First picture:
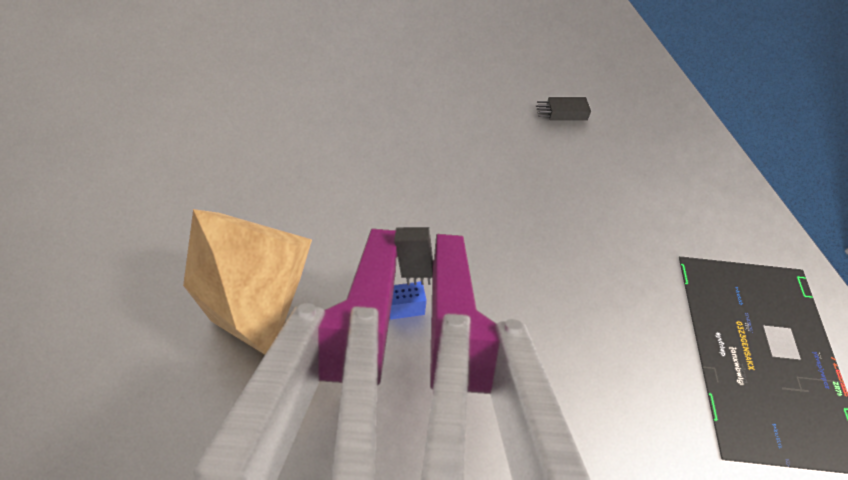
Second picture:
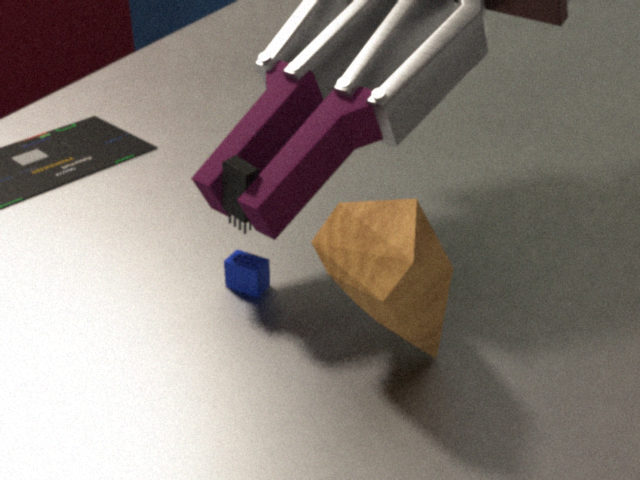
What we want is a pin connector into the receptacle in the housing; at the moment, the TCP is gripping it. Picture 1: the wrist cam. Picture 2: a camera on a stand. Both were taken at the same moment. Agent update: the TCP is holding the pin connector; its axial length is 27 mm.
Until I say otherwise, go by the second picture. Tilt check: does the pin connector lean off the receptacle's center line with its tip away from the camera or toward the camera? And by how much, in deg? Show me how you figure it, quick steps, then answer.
If it were straight, the pin connector would be seen about 58° from end-on
It's seen about 50° from end-on
Its top leans 58 - 50 = 8° toward the camera, so its tip points away from the camera
Answer: away, 8 degrees
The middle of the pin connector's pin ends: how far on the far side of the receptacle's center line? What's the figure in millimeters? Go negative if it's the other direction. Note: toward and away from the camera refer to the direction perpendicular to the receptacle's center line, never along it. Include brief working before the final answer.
The second picture: tip at (240, 226), receptacle at (246, 260)
The first picture: tip at (419, 281), receptacle at (406, 293)
Let g be the gap along the axis, d the offset away from the second picture's camera, and s the offset to the right in the second picture
s ≈ -1.7 mm
In the second picture it looks 12.1 mm out along the axis: 0.83 g + 0.56 d = 12.1
In the first picture it looks 4.5 mm out along the axis: 0.5 g - 0.6 d - 0.62 s = 4.5
Solving: g = 11.8 mm, d = 4.1 mm
Answer: 4.1
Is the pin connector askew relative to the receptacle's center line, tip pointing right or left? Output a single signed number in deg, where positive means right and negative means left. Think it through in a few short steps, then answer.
Tip at (240, 226)
20 mm back along its center line: (240, 181)
If it were straight, that would be at (237, 176)
The difference has a component of 2.8 px right
At about 2.97 px/mm, that's 2.8 / 2.97 = 0.9 mm
Its top leans asin(0.9 / 20) = 3° that way, so its tip points left
Answer: -3
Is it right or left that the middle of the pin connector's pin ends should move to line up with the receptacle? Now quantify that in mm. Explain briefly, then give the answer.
Tip at (240, 226), receptacle at (246, 260)
Gap along the axis ≈ 11.8 mm
Pushed straight in, it lands at (241, 253)
Its miss has a component of 4.8 px left
Scale that way ≈ 2.79 px/mm
Offset = 4.8 / 2.79 = 1.7 mm
Answer: right, 1.7 mm
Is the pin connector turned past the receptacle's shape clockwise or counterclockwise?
clockwise
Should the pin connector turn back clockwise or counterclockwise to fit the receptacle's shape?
counterclockwise
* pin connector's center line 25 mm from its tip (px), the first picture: (412, 236)
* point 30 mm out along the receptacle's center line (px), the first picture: (409, 248)
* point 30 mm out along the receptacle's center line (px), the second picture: (243, 186)
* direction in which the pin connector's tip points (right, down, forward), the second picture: [-0.07, 0.75, 0.66]
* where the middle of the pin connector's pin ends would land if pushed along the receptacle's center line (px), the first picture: (417, 297)
